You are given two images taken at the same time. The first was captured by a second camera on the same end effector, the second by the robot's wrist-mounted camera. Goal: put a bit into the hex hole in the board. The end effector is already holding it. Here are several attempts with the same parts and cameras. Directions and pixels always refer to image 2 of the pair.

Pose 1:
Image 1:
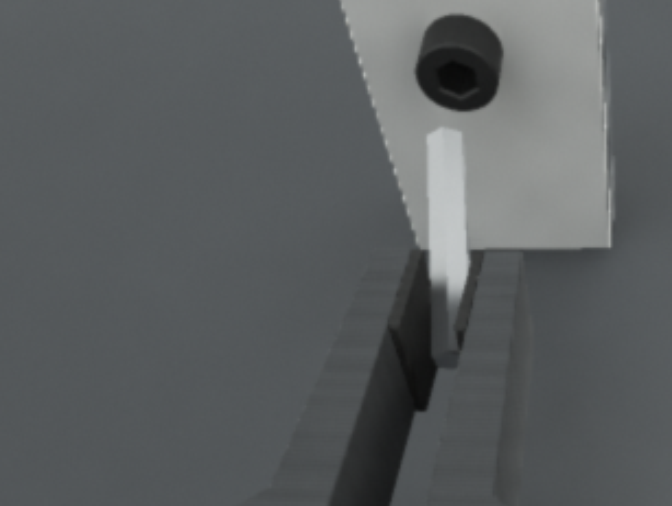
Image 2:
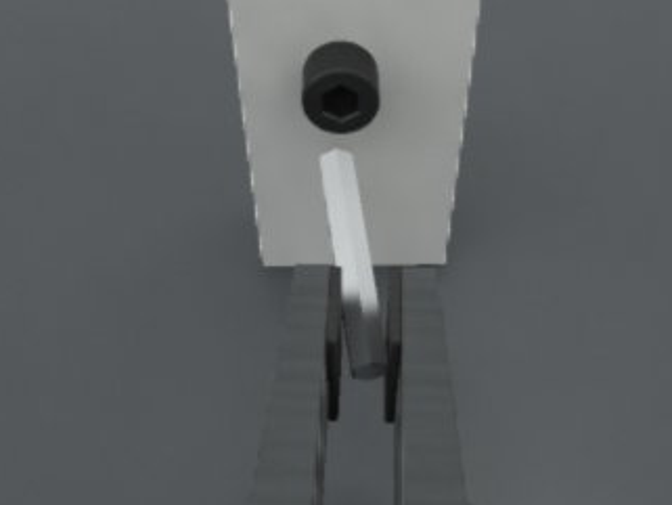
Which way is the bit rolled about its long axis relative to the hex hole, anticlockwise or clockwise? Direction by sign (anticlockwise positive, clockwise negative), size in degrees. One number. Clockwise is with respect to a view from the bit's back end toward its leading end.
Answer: -1
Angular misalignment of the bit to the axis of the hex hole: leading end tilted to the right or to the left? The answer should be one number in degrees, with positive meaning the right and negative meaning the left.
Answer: -7
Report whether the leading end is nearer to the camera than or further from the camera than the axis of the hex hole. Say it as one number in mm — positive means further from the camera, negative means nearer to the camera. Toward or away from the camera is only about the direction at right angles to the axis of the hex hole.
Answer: 3
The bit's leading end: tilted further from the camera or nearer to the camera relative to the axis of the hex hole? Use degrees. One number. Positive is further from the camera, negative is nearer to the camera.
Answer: -10
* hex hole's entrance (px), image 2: (340, 103)
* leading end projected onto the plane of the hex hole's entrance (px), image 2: (335, 119)
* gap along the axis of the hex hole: 10 mm

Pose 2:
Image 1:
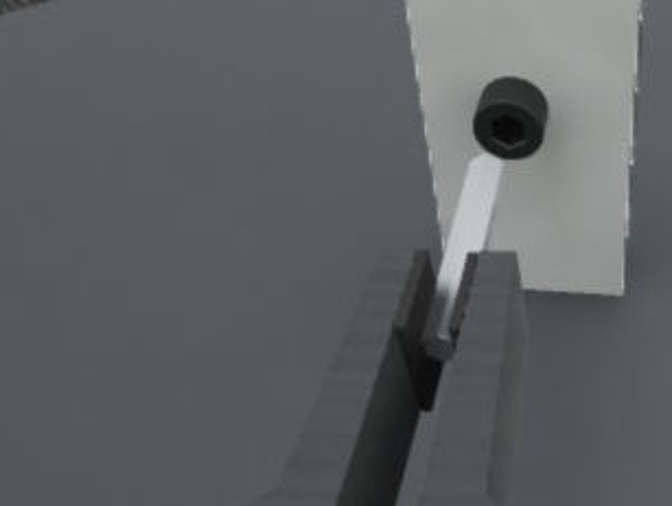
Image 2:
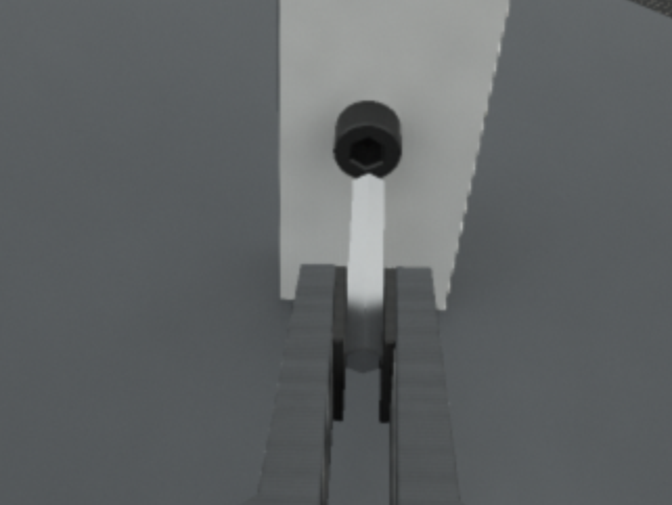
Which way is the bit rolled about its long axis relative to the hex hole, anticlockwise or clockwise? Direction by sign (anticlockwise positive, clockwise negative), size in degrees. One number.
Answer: 3
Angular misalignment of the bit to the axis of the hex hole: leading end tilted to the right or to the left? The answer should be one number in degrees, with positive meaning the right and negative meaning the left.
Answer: 0
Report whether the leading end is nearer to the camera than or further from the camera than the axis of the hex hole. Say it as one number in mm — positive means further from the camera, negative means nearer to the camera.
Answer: -6
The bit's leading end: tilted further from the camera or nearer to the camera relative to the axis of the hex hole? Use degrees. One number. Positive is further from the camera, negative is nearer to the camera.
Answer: -2
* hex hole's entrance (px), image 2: (367, 153)
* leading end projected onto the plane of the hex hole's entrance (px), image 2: (370, 124)
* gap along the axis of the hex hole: 19 mm

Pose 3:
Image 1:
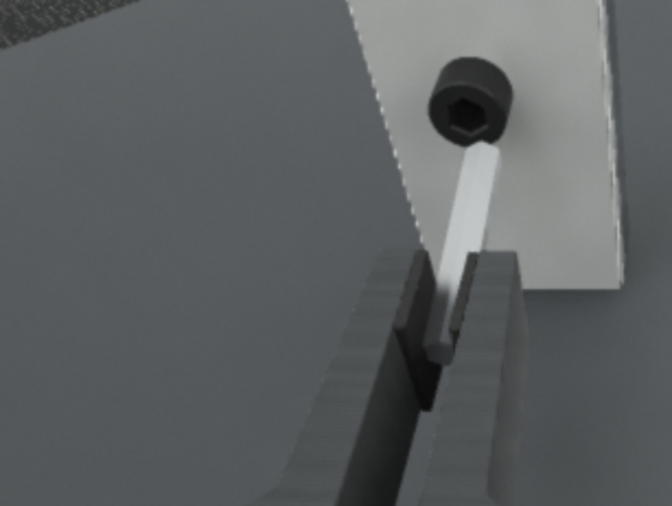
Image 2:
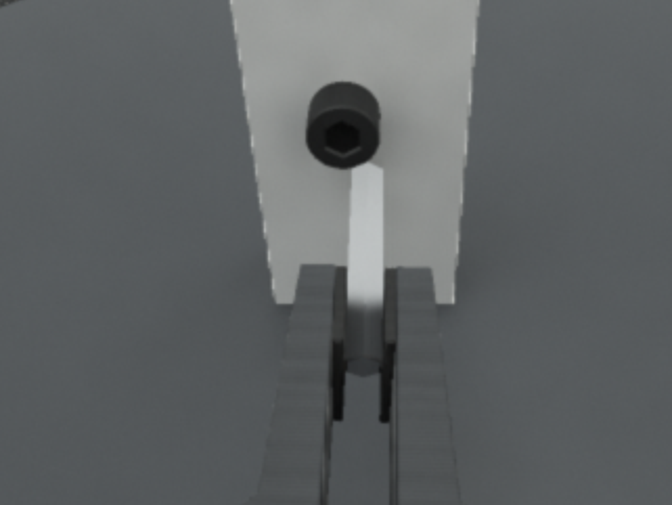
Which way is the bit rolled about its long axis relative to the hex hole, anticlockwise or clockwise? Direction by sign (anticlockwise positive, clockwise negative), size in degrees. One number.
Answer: -3
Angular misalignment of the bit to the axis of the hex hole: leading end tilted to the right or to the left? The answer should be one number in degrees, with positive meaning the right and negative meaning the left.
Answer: -1
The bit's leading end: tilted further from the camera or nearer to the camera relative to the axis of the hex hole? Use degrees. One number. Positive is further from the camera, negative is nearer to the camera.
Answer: -7
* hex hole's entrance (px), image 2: (342, 139)
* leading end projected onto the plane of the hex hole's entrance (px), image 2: (368, 141)
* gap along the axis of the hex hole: 10 mm
